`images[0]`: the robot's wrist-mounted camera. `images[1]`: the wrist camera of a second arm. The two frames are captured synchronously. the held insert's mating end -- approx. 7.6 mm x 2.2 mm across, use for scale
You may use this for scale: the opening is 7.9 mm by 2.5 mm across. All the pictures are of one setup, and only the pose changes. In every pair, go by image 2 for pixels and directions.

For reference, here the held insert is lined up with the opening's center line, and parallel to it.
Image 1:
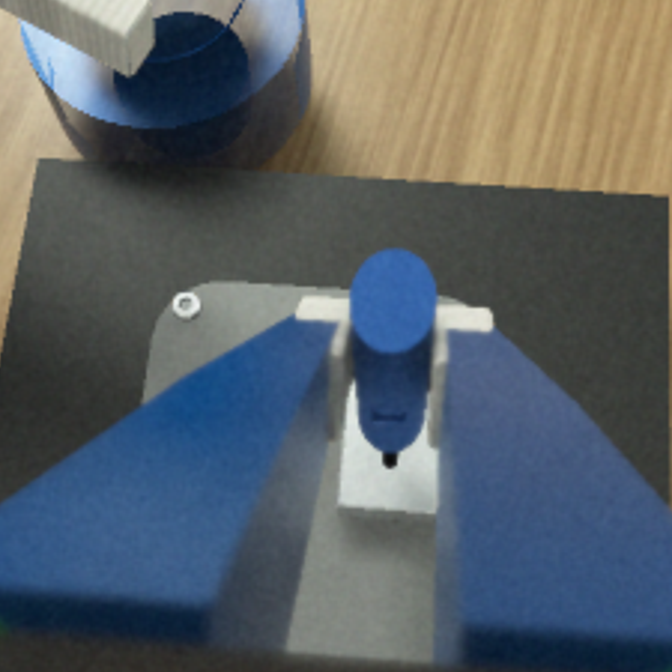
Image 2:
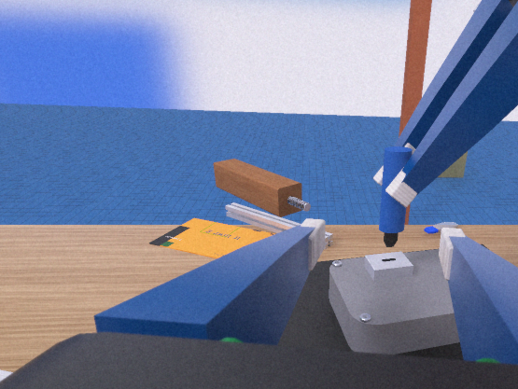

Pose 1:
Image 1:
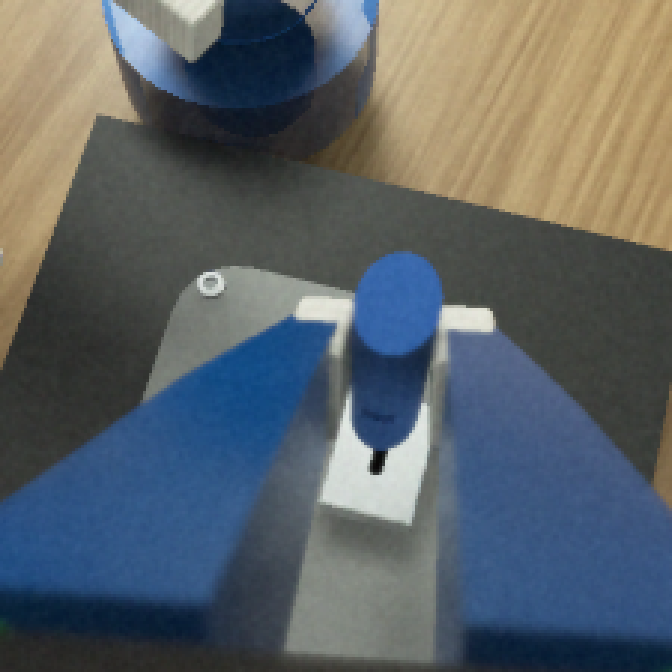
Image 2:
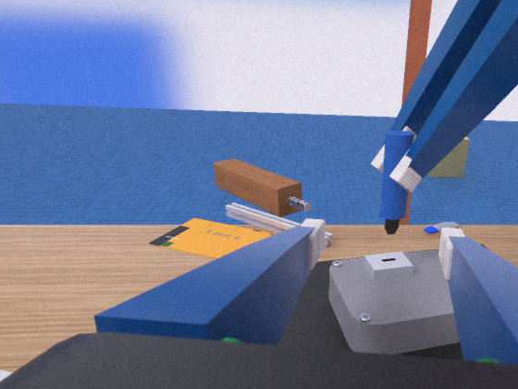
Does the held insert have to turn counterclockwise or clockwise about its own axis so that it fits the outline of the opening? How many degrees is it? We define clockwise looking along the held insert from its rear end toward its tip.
0°

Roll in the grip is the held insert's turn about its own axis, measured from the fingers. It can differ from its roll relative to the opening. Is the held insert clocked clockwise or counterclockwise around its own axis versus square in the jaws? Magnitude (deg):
Clockwise, 10°

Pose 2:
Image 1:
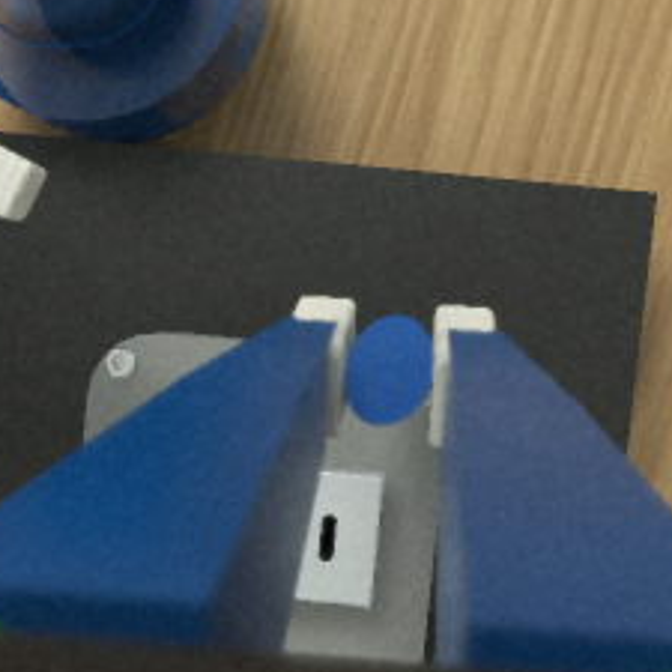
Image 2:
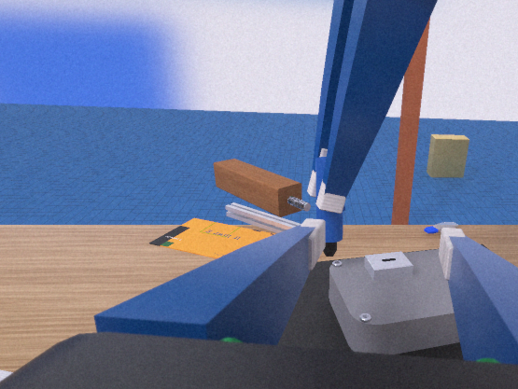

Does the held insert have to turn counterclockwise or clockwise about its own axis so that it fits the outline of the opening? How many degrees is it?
Counterclockwise, 15°

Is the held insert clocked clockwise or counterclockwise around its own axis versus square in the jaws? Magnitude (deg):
Clockwise, 16°
